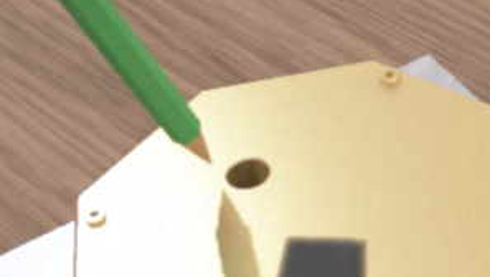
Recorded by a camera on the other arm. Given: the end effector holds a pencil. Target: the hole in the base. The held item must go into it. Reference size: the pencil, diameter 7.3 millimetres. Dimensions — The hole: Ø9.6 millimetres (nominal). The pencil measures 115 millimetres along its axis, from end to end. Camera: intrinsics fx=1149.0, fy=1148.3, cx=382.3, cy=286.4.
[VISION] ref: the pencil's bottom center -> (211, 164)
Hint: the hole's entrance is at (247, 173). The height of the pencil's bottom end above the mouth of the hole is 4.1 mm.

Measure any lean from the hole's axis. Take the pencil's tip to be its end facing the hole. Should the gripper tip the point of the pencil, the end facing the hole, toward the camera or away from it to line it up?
Toward the camera

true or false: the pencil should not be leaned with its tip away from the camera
true

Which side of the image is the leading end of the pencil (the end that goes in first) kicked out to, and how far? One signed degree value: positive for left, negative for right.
-15°

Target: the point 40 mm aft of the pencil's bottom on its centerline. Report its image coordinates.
(116, 41)

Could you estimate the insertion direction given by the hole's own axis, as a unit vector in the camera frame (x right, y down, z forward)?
[0.10, 0.65, 0.75]

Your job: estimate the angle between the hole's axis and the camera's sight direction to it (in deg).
48 deg

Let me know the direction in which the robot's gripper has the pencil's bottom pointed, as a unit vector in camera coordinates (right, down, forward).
[0.32, 0.48, 0.81]

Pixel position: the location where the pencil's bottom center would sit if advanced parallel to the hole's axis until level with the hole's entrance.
(215, 178)

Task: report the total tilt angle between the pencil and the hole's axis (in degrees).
16 deg
